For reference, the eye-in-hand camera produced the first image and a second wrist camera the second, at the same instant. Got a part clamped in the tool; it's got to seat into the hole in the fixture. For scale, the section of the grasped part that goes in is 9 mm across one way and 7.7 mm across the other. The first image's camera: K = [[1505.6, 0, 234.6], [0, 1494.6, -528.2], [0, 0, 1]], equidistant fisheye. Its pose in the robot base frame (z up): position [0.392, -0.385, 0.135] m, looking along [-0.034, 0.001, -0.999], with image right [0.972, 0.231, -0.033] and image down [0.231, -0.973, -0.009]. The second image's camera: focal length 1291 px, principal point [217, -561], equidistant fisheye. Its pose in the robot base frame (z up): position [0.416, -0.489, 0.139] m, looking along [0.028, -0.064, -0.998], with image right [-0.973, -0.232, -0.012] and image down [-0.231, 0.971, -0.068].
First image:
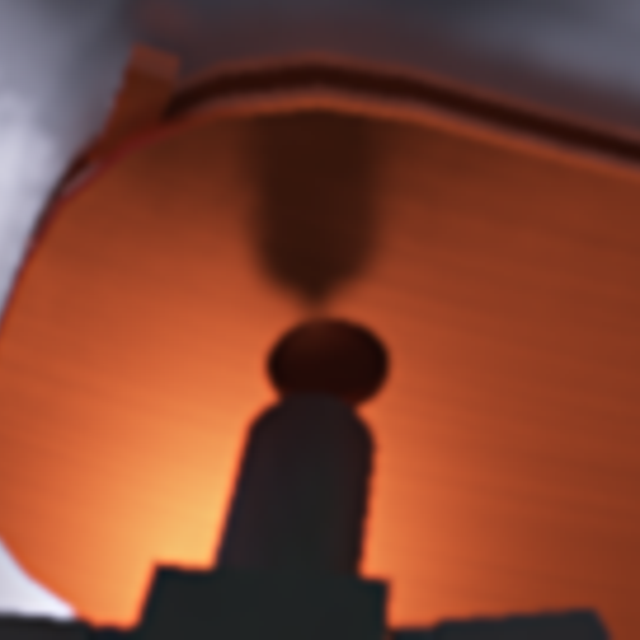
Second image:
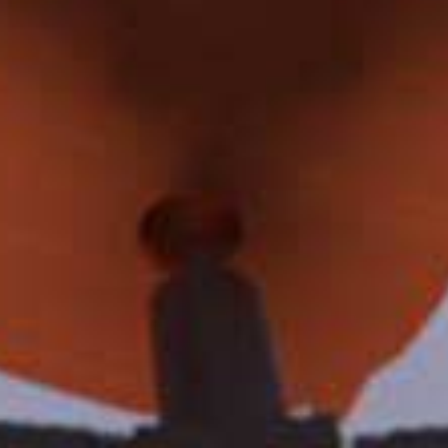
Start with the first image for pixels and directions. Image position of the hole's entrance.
[327, 367]
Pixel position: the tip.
[310, 444]
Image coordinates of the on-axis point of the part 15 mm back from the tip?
[279, 605]
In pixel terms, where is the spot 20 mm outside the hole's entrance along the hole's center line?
[335, 568]
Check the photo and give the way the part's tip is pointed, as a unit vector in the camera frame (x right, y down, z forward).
[0.14, 0.04, 0.99]
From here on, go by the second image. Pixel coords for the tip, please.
[204, 307]
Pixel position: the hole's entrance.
[190, 237]
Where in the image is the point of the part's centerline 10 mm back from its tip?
[219, 396]
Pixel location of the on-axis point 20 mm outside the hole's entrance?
[180, 398]
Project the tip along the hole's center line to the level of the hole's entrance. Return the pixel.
[207, 241]
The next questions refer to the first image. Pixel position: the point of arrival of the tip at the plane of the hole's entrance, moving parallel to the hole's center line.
[308, 362]
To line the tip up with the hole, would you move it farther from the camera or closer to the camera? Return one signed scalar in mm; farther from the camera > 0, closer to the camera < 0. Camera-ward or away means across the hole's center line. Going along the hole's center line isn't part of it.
0
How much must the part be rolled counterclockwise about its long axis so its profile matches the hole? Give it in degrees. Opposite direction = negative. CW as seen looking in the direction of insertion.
-19
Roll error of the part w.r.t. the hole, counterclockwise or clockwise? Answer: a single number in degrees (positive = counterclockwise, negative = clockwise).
19
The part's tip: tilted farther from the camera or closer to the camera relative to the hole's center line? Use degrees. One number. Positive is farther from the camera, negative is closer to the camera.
2
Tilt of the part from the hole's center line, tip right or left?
right
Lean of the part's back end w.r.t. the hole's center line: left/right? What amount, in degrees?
left, 6°
